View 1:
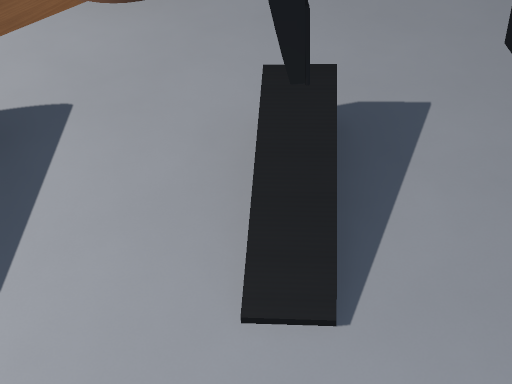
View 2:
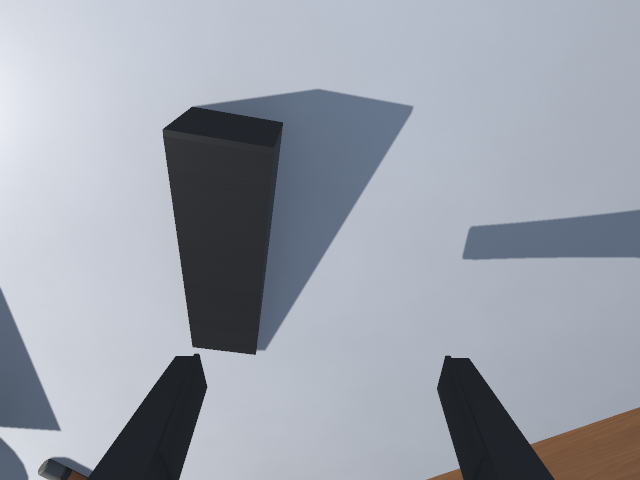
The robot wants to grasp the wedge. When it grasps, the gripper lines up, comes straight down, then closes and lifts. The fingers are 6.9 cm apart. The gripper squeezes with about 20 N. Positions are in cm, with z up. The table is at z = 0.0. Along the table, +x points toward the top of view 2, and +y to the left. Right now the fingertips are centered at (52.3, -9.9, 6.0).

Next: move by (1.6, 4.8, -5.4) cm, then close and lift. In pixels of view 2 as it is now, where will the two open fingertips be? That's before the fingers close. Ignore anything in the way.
(113, 230) and (288, 231)

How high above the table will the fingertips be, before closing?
0.6 cm

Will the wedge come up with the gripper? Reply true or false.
true

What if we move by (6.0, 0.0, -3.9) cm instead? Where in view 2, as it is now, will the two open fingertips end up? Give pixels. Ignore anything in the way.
(206, 128) and (440, 129)
